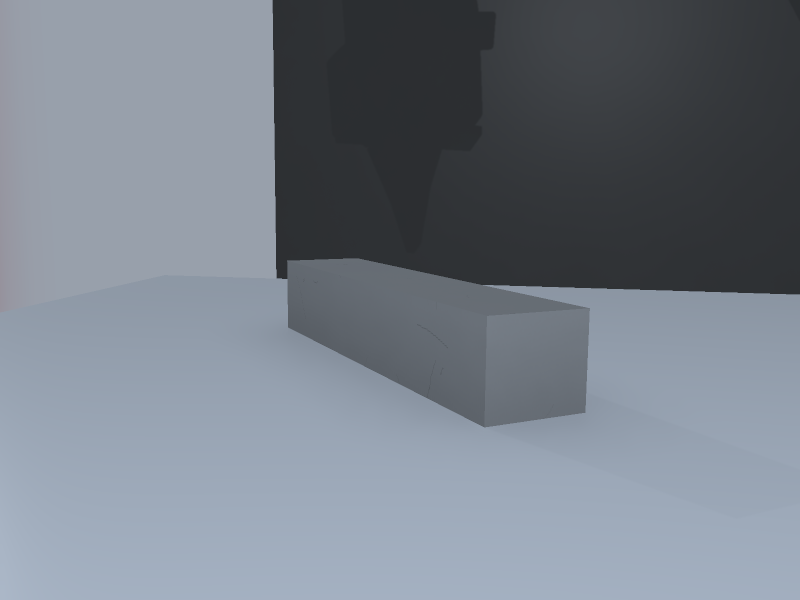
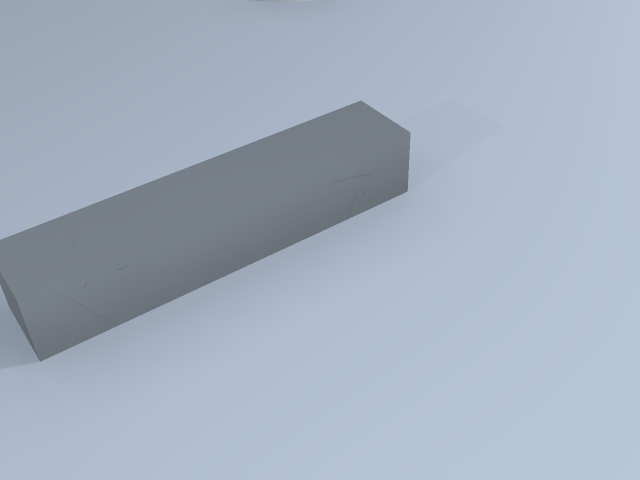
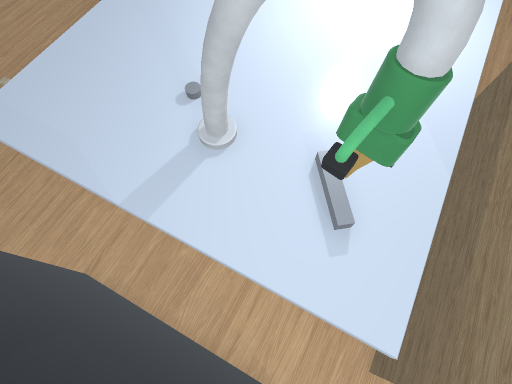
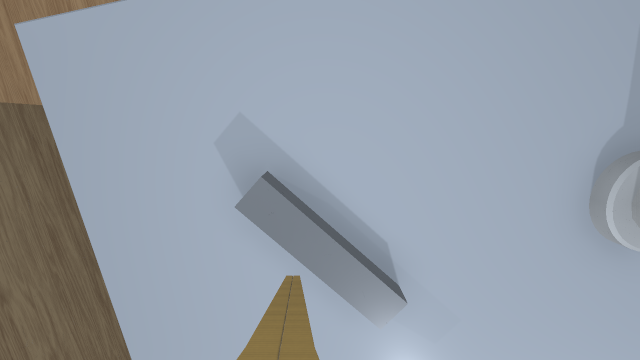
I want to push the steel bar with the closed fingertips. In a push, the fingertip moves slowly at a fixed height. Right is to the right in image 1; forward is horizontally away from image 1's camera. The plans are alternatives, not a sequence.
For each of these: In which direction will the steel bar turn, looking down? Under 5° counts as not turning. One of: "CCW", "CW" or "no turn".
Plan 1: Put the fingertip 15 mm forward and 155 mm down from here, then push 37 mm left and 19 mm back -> CCW
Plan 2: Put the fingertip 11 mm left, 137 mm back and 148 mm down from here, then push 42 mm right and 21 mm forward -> CCW
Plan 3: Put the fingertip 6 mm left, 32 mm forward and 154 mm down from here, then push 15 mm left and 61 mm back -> CCW
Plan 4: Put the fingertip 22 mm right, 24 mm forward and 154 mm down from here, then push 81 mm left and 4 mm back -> CCW
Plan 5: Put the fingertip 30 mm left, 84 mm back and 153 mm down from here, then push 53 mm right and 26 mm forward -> CCW
